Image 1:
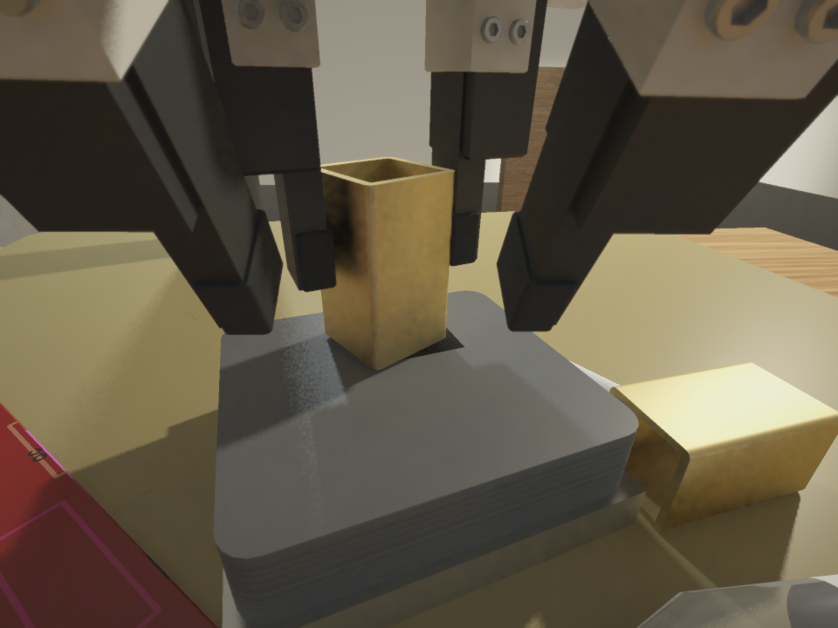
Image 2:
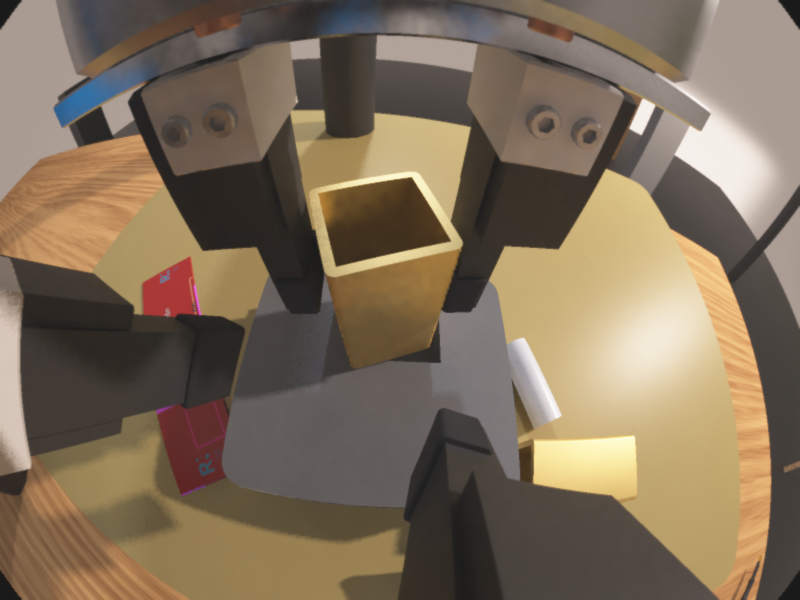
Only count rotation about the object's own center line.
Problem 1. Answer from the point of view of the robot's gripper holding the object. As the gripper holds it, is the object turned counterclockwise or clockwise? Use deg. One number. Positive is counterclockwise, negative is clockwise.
16

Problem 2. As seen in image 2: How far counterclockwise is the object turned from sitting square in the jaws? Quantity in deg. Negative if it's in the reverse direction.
16
